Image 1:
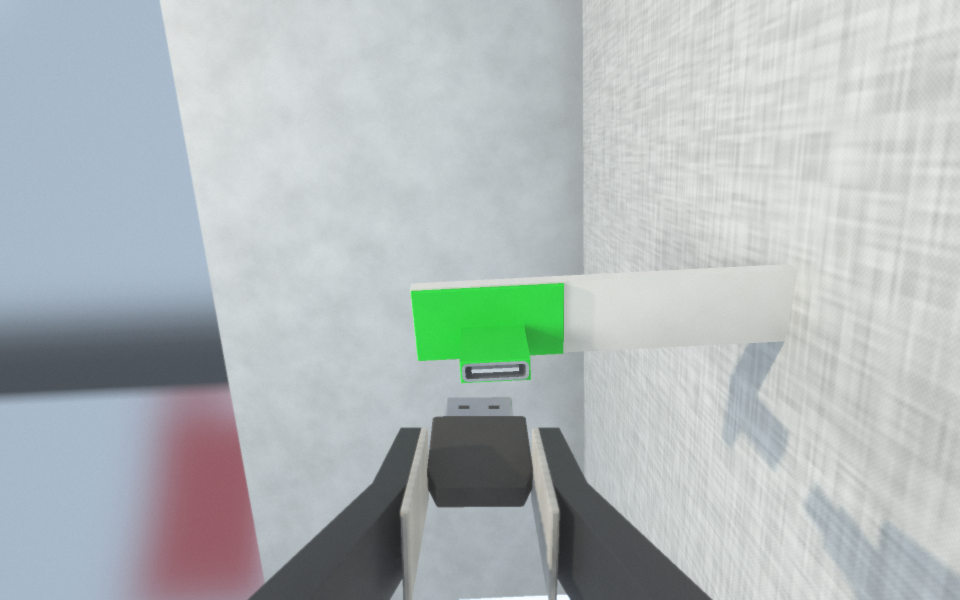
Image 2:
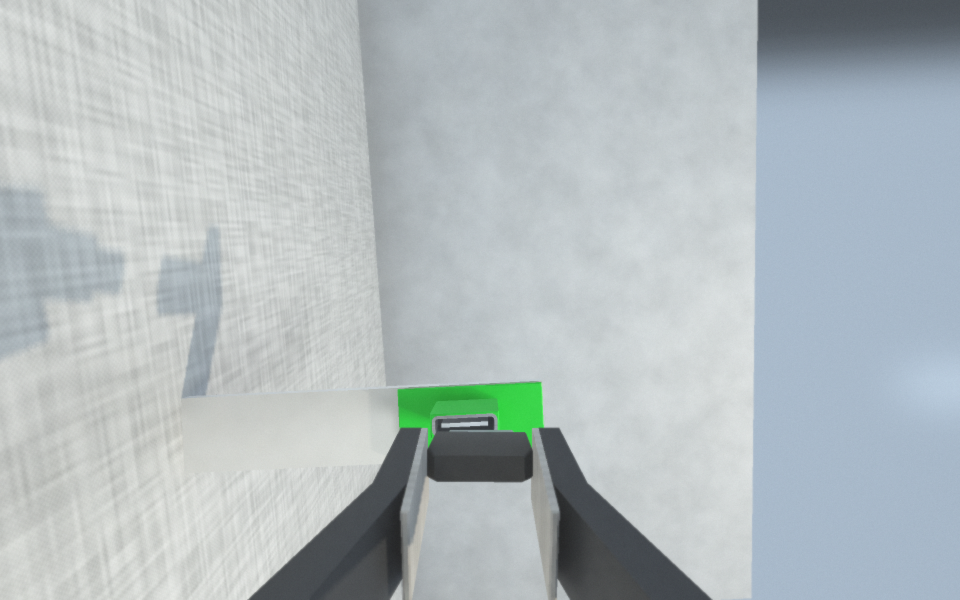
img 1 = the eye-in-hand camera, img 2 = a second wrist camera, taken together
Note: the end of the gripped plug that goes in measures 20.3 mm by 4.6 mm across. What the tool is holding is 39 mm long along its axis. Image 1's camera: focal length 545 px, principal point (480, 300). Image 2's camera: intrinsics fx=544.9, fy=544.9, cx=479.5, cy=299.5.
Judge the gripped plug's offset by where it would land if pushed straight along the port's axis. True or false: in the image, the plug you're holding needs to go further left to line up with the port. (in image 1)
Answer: False
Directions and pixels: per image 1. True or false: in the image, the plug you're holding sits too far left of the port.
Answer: True
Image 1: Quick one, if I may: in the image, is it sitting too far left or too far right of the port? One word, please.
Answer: left
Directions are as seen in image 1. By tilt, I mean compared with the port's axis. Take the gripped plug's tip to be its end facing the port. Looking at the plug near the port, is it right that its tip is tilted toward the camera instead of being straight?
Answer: Yes
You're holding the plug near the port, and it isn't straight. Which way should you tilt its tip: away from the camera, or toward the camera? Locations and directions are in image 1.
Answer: away
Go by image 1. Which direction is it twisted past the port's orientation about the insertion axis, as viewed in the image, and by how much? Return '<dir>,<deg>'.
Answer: clockwise,3
